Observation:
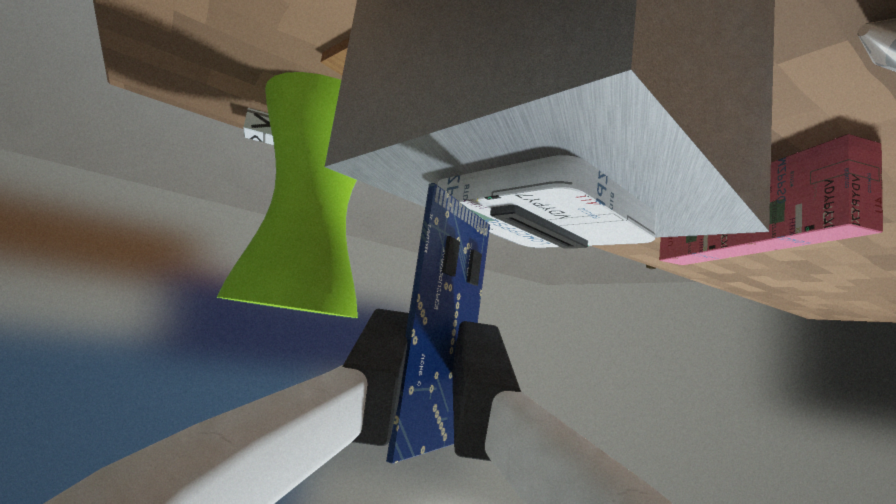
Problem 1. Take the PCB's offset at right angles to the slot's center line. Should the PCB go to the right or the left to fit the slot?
It should go to the right.
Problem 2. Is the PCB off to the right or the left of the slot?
It's off to the left.
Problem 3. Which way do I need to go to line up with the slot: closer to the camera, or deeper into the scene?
Deeper into the scene.
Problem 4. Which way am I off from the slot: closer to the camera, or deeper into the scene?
Closer to the camera.
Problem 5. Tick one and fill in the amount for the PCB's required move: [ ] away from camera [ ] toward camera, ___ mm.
Away from camera, 27.6 mm
